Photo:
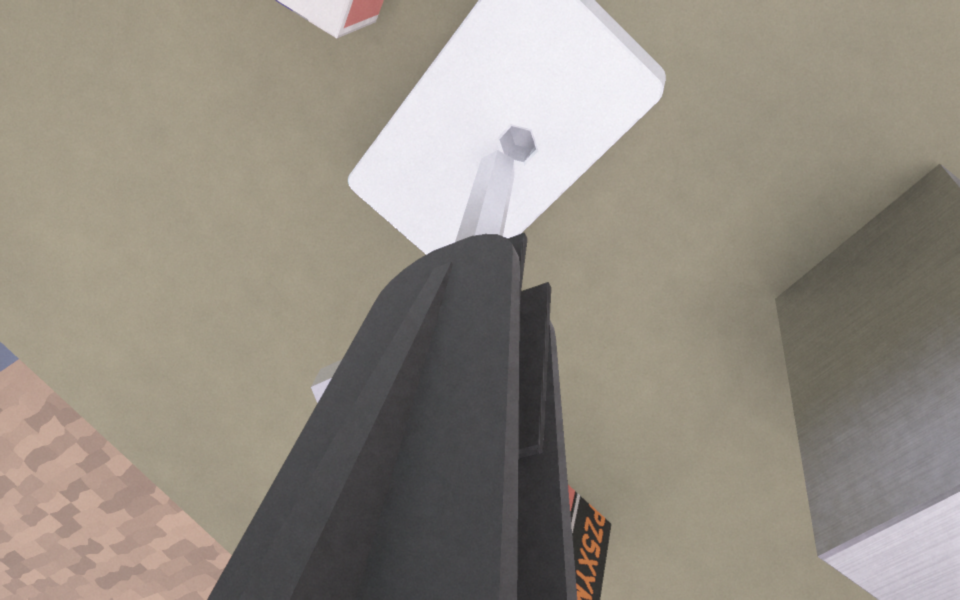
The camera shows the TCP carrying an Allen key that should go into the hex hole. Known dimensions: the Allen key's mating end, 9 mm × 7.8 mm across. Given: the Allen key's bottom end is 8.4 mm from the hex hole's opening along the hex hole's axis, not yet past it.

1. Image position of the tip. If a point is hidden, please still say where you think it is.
[498, 167]
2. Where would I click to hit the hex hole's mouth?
[517, 145]
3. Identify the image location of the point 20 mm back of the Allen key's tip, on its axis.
[489, 203]
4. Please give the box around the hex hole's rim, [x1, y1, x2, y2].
[499, 127, 535, 162]
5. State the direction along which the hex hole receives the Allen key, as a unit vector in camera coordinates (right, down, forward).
[0.28, -0.51, 0.81]
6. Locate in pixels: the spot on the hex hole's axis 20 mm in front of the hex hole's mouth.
[495, 174]
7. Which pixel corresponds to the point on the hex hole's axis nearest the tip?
[508, 156]
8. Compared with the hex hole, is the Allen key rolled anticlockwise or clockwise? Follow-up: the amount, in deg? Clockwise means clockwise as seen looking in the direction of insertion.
clockwise, 20 degrees
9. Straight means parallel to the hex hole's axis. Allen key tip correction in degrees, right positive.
9
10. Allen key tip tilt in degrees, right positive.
-9
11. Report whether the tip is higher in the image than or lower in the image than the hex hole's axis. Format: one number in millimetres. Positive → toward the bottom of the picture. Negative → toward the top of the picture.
2.8
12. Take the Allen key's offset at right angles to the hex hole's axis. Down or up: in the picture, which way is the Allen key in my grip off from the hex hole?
down
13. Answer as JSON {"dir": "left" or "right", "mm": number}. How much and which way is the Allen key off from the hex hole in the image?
{"dir": "left", "mm": 2.5}
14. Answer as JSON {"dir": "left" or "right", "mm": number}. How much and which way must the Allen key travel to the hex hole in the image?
{"dir": "right", "mm": 2.5}
